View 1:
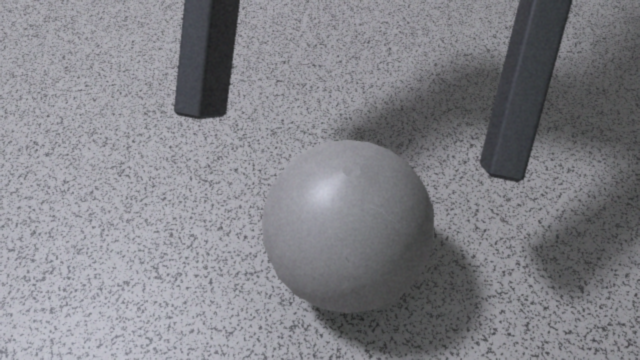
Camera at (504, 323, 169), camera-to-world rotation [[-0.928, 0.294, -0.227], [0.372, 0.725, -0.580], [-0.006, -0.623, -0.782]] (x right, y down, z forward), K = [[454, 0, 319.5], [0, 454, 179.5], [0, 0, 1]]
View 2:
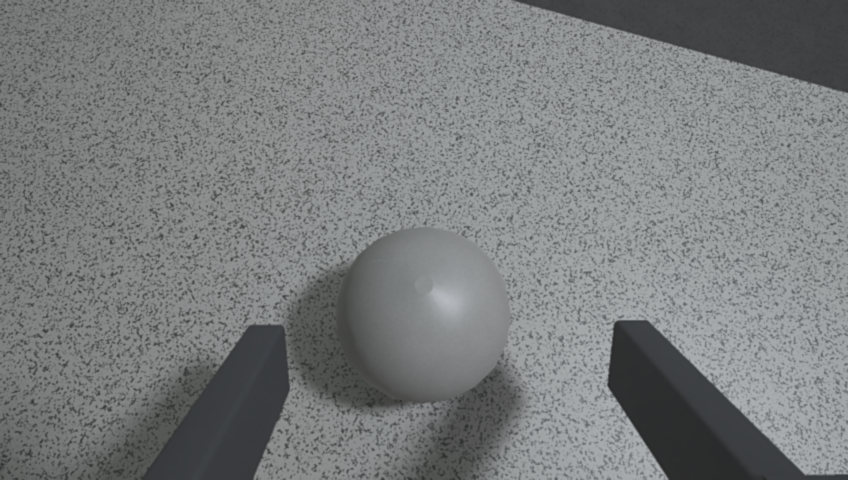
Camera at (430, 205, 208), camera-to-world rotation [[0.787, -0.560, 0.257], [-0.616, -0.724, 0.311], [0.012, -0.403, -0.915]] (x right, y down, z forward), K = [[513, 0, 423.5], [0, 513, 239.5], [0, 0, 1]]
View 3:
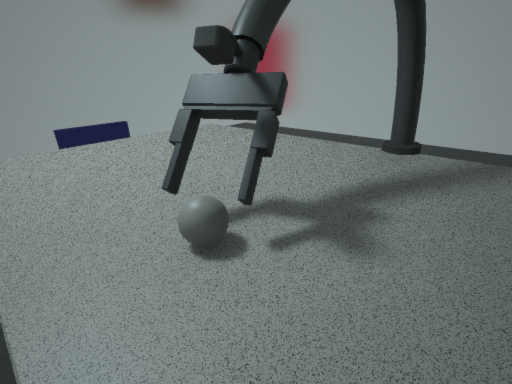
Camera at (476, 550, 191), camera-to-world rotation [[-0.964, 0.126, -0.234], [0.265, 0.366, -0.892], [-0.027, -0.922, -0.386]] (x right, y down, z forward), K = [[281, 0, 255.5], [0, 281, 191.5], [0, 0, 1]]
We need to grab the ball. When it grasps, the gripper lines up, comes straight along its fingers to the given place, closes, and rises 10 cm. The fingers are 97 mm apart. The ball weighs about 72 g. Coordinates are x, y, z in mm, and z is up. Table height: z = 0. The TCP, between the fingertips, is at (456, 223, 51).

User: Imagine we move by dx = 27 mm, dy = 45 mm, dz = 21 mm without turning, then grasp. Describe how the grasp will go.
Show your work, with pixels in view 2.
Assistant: Open fingertips: (270, 171) and (586, 168)
Their height above the table: 72 mm
Way in: clear.
Between the pads: nothing. They close 12 mm to the side of it.
Answer: The fingers miss it, and close on air.
